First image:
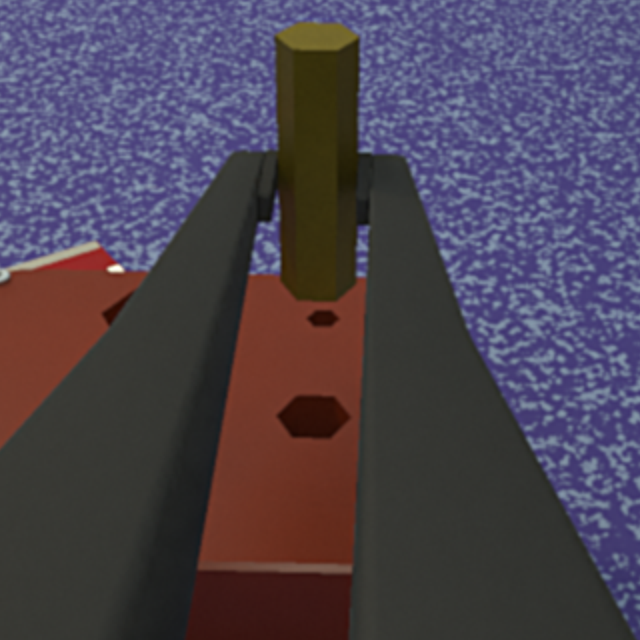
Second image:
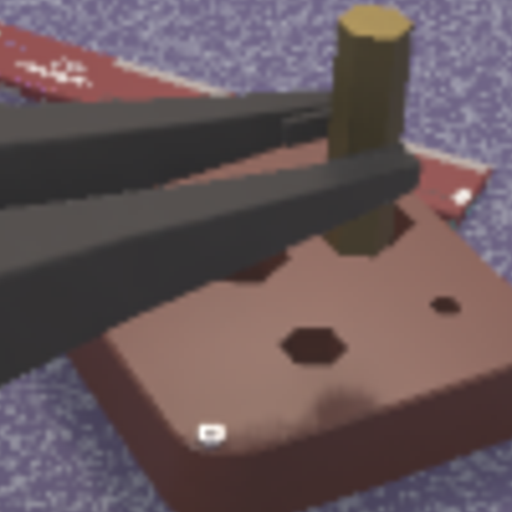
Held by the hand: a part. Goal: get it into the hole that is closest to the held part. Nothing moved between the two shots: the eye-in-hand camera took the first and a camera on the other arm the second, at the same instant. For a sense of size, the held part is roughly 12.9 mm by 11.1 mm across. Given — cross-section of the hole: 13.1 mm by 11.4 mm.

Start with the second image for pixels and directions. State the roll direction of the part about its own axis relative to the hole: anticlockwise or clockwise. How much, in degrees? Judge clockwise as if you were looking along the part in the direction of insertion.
0°
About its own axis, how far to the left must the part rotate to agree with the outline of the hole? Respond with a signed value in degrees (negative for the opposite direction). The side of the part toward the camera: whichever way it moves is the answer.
0
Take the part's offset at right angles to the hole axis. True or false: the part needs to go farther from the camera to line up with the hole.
False
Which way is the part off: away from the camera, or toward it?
away
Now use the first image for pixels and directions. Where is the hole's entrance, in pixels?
(313, 416)
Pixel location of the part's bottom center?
(318, 282)
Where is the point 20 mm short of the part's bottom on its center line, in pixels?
(318, 177)
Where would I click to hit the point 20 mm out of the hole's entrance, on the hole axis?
(312, 321)
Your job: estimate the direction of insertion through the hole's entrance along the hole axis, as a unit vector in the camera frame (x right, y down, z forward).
[-0.02, 0.88, 0.48]
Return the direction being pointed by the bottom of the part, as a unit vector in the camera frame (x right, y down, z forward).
[-0.02, 0.88, 0.48]
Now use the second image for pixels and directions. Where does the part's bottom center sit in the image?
(356, 238)
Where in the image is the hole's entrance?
(313, 346)
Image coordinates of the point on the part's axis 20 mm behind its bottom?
(364, 144)
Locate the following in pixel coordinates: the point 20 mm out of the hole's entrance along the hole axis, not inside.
(320, 259)
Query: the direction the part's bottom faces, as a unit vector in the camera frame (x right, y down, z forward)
[-0.08, 0.92, 0.37]
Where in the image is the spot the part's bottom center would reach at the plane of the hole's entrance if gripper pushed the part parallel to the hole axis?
(347, 338)
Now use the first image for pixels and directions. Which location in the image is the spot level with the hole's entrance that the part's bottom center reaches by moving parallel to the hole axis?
(319, 390)
